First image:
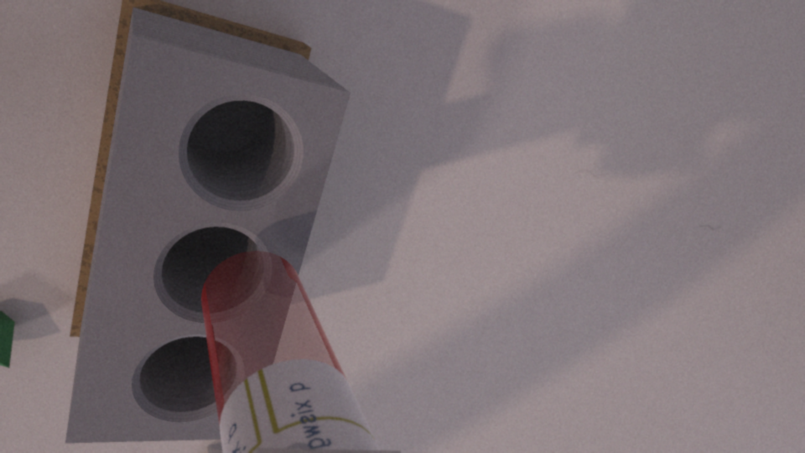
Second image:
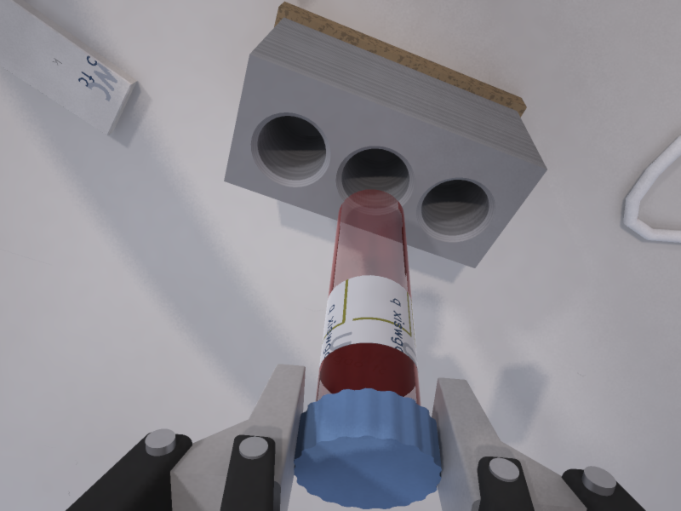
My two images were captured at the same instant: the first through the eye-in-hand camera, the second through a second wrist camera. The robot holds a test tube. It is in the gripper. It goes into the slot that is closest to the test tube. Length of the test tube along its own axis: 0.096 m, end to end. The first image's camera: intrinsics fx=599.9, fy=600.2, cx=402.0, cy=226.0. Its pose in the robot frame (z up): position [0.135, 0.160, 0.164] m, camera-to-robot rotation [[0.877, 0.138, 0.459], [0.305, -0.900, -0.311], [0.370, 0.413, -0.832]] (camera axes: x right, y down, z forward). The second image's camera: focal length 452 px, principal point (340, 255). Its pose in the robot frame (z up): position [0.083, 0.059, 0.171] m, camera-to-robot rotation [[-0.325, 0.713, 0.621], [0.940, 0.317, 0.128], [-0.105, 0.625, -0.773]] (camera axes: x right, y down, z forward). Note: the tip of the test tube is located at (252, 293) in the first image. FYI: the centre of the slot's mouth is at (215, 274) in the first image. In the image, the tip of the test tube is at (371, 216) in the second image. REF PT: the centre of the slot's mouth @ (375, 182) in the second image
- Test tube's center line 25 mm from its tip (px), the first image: (268, 348)
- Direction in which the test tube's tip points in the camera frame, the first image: [-0.36, -0.38, 0.85]
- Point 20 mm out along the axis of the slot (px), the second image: (372, 211)
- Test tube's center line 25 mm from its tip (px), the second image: (370, 258)
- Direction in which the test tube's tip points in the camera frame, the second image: [0.06, -0.62, 0.78]
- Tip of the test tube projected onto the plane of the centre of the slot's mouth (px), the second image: (372, 199)
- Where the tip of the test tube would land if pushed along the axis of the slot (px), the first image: (244, 270)

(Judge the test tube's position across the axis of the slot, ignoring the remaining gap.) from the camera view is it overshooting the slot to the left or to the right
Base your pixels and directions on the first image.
to the right

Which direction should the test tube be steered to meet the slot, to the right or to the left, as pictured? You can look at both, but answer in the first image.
It should be steered to the left.

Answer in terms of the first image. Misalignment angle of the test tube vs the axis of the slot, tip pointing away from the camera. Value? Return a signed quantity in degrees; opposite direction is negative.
2.5

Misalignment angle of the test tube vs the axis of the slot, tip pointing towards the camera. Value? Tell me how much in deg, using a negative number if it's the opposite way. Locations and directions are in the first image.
-2.5

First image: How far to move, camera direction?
1.3 mm toward the camera.

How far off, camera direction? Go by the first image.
1.3 mm too far from the camera.

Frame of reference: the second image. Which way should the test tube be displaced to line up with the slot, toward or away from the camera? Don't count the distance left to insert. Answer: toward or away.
toward

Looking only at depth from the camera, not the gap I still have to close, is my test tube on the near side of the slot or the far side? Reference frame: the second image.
It's on the far side.
